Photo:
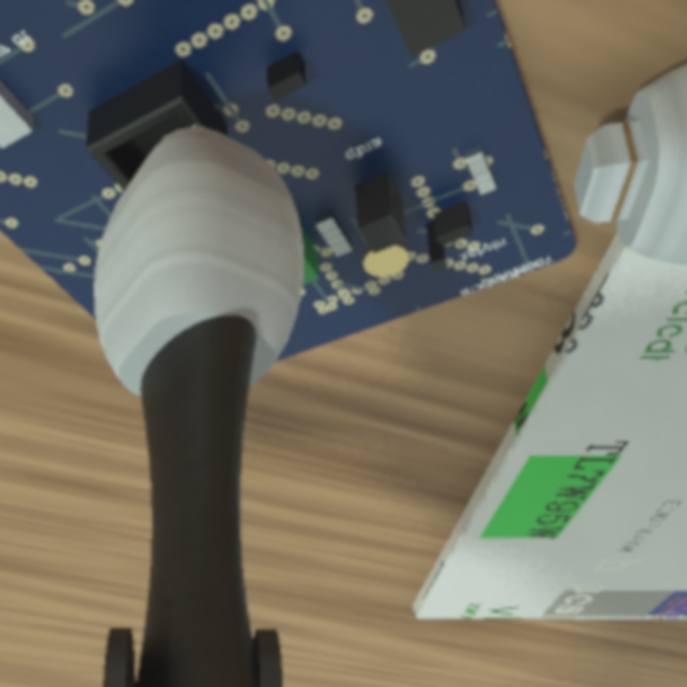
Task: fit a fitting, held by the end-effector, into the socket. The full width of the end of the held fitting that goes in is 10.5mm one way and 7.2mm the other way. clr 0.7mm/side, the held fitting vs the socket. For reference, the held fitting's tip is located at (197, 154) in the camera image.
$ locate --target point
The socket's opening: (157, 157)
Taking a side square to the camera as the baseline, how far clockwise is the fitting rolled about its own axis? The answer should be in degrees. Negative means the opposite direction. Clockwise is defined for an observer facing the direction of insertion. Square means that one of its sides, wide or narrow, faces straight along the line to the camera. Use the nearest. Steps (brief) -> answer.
Across its tip, its midline runs from (179, 145) to (215, 162)
Square to the camera, that would run from (176, 154) to (218, 154)
So it's rolled about 30° clockwise
Answer: 30
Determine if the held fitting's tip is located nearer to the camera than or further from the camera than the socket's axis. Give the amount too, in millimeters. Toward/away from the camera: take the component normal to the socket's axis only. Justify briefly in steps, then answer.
Tip at (197, 154), socket at (157, 157)
Gap along the axis ≈ 2.1 mm
Pushed straight in, it lands at (197, 143)
Its miss has a component of 15.2 px nearer to the camera
Scale that way ≈ 5.89 px/mm
Offset = 15.2 / 5.89 = 2.6 mm
Answer: nearer, 2.6 mm
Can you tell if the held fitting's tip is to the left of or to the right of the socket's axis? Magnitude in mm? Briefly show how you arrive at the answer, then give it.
Tip at (197, 154), socket at (157, 157)
Gap along the axis ≈ 2.1 mm
Pushed straight in, it lands at (197, 143)
Its miss has a component of 40.3 px to the right
Scale that way ≈ 7.2 px/mm
Offset = 40.3 / 7.2 = 5.6 mm
Answer: right, 5.6 mm
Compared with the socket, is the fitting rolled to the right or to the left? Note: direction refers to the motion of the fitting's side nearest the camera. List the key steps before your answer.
Across its tip, its midline runs from (179, 145) to (215, 162)
Matched to the socket, that would run from (186, 139) to (208, 168)
So it's rolled about 28° to the left
Answer: left
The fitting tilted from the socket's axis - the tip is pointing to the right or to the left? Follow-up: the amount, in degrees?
0 degrees
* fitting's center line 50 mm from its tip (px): (194, 472)
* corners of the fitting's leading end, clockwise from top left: (195, 123), (231, 141), (200, 183), (164, 166)
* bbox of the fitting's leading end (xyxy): [164, 123, 231, 183]
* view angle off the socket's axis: 42 degrees
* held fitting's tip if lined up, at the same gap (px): (156, 168)
